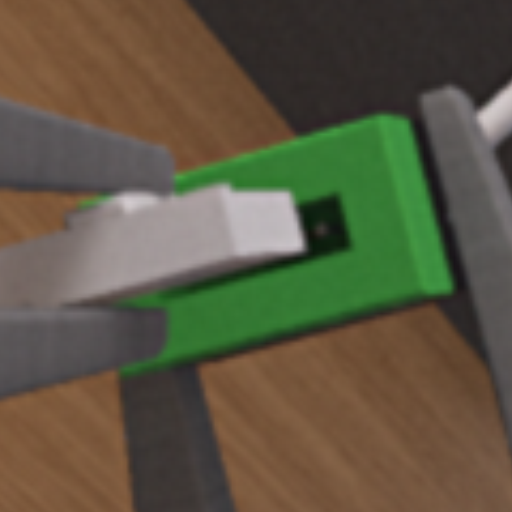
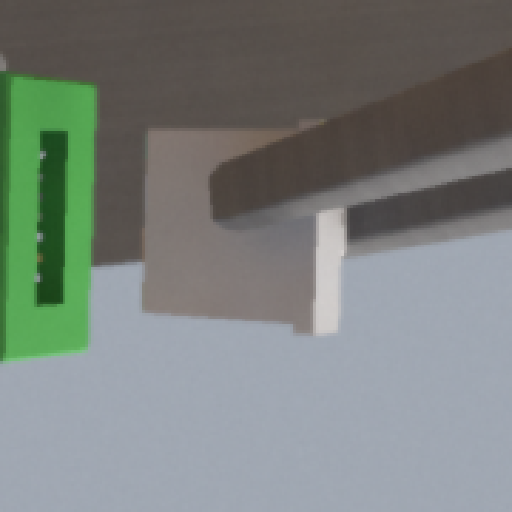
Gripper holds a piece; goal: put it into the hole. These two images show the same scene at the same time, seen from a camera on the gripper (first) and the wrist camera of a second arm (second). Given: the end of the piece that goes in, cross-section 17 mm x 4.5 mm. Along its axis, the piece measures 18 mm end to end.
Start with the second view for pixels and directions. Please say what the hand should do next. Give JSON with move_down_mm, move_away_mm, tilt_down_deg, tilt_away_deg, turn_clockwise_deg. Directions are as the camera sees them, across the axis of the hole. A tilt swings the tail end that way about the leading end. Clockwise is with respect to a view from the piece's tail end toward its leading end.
{"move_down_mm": 0.1, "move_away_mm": 0.0, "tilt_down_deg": 0, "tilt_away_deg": 1, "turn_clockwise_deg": 0}
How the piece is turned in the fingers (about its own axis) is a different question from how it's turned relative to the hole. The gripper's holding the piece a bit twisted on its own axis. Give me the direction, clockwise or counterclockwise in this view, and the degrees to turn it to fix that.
Clockwise, 18°
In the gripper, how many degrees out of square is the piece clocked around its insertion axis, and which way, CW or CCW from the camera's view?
18° CCW
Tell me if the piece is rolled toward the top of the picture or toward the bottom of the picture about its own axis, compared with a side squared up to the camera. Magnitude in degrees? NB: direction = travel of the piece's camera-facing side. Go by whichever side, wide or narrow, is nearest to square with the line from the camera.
Down, 1 degree
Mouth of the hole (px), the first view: (248, 248)
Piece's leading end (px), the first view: (196, 250)
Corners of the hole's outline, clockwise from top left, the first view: (145, 247), (338, 192), (353, 249), (159, 303)
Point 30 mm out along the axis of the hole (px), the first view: (105, 251)
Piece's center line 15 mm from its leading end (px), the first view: (121, 254)
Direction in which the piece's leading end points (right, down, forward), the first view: [0.24, -0.02, 0.97]
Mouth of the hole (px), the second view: (52, 217)
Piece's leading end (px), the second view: (155, 220)
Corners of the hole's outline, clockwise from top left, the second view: (40, 128), (68, 130), (63, 304), (35, 306)
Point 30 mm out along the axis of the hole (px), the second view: (331, 228)
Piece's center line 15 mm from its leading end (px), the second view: (299, 226)
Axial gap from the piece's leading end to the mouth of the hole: 11.9 mm
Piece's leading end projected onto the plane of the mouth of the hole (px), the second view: (51, 216)
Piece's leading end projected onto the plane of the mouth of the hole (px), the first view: (247, 249)
